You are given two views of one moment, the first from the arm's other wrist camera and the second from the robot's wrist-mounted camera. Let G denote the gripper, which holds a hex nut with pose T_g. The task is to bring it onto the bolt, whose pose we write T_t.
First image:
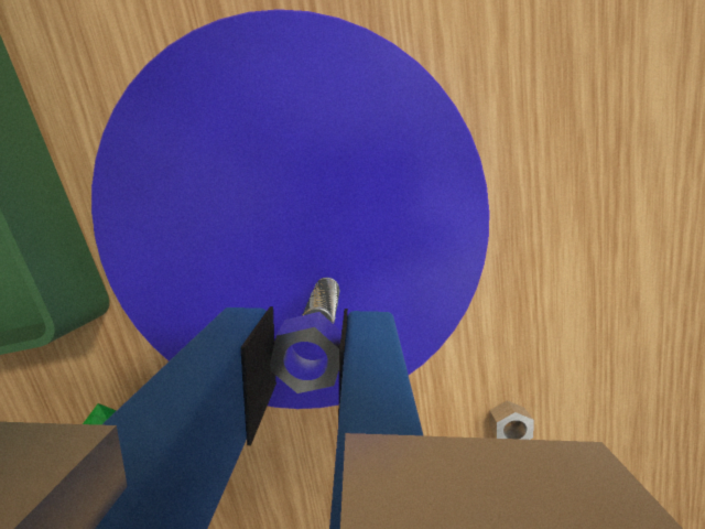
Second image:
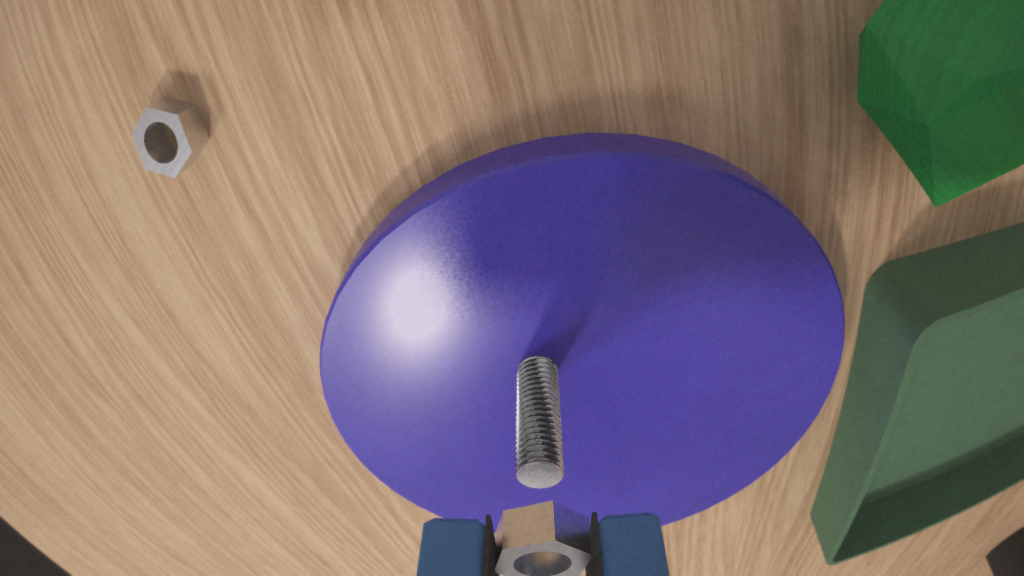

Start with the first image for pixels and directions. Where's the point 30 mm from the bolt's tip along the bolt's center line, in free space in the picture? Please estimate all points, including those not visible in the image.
(291, 409)
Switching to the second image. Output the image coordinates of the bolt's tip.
(540, 476)
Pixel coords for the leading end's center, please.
(540, 525)
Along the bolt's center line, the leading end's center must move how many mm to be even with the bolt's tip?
9.3 mm
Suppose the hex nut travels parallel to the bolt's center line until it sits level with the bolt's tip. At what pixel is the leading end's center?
(539, 476)
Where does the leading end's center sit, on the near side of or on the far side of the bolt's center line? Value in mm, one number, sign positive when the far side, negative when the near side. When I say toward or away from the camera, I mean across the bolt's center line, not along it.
-0.1
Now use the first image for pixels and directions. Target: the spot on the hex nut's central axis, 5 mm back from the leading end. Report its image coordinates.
(307, 356)
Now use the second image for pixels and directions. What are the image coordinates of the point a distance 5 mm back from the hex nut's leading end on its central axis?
(542, 554)
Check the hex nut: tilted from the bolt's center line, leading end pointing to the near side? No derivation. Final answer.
No
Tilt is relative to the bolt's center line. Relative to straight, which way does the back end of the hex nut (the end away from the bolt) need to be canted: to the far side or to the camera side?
Far side
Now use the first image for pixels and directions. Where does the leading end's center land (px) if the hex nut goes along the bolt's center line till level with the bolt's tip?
(317, 323)
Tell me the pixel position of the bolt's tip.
(317, 323)
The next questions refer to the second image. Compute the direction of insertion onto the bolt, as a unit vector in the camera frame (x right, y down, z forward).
[0.02, -0.57, 0.82]
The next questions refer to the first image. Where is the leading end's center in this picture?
(311, 342)
